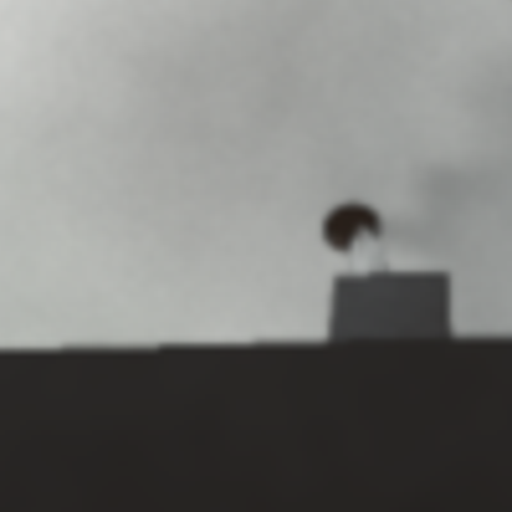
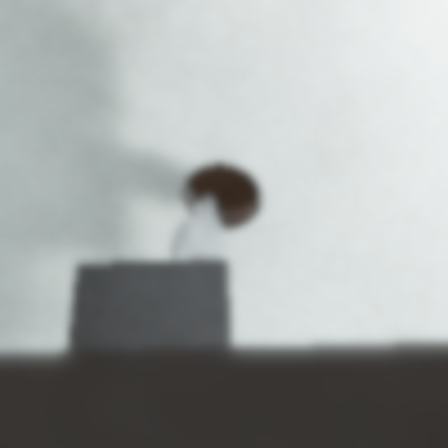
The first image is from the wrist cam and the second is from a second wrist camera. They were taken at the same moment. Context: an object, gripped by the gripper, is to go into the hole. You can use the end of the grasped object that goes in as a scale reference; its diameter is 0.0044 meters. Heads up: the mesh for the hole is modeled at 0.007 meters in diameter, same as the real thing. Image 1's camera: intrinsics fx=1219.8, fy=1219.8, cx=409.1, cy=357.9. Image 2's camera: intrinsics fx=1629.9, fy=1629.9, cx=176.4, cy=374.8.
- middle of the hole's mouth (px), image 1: (351, 228)
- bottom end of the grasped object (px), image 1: (361, 227)
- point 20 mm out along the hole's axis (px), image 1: (371, 337)
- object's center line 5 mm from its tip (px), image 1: (366, 252)
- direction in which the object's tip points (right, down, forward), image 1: [-0.13, -0.63, 0.76]
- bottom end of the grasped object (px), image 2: (208, 197)
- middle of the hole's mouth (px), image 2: (222, 197)
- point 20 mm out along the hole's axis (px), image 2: (191, 344)
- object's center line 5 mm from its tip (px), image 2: (201, 231)
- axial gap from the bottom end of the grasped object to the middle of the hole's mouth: 0.1 mm
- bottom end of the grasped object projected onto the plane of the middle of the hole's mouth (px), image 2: (208, 197)
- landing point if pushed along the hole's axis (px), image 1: (361, 227)
